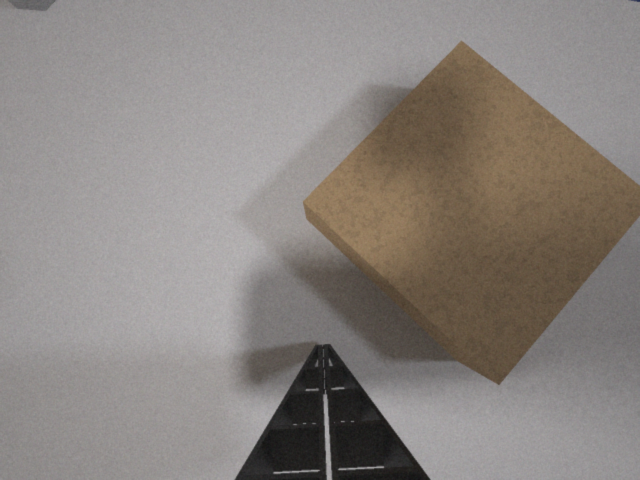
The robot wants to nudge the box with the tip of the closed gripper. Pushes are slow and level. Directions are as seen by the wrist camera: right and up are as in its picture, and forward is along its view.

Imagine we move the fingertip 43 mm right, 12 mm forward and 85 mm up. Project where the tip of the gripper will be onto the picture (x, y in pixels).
(398, 193)

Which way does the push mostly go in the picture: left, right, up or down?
up

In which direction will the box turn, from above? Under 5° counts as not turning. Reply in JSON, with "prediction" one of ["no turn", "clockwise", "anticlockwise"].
{"prediction": "clockwise"}

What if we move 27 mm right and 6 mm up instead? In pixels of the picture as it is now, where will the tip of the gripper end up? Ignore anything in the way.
(374, 337)
